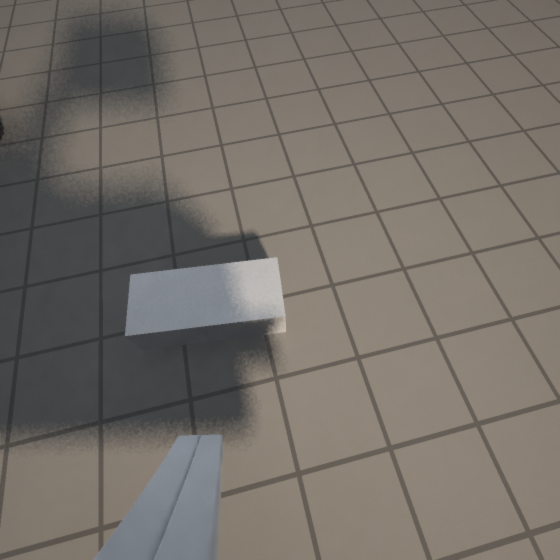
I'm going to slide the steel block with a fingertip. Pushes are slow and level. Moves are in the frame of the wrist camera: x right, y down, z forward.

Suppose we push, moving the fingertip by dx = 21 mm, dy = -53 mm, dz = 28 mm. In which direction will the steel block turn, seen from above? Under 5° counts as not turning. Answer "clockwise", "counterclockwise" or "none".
counterclockwise

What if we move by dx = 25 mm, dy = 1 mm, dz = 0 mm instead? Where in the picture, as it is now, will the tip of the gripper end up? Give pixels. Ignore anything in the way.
(284, 443)

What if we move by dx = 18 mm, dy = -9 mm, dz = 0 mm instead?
(259, 412)

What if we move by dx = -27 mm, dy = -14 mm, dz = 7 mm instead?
(123, 387)

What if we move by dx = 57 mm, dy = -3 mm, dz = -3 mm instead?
(391, 435)

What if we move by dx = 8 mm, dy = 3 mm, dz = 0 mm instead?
(228, 451)
